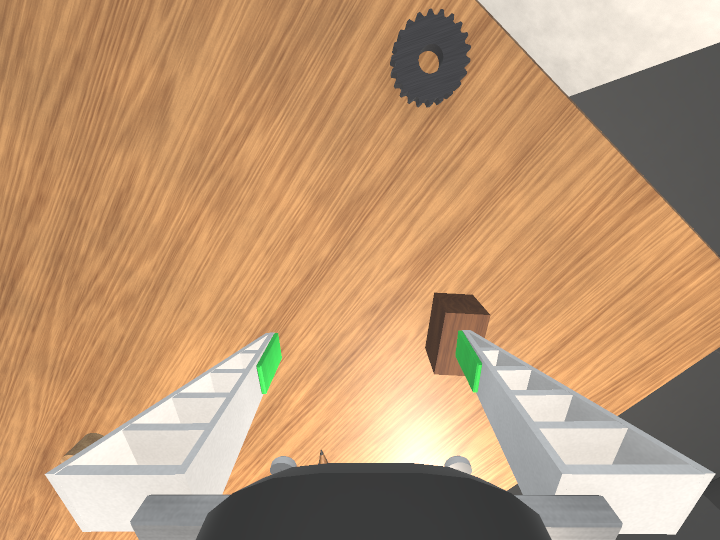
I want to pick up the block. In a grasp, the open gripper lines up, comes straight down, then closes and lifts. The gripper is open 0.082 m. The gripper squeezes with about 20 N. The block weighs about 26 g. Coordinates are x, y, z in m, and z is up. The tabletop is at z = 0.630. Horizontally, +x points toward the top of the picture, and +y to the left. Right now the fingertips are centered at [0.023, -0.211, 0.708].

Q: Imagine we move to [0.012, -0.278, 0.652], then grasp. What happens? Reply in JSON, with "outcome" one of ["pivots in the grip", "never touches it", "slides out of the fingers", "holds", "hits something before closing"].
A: {"outcome": "holds"}

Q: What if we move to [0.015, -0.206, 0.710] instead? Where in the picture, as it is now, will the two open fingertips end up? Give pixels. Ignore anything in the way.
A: [270, 360] and [445, 358]

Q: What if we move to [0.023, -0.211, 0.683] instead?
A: [293, 317] and [441, 315]

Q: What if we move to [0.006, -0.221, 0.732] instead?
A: [291, 415] and [495, 414]

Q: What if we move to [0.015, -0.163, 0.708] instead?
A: [183, 357] and [353, 355]
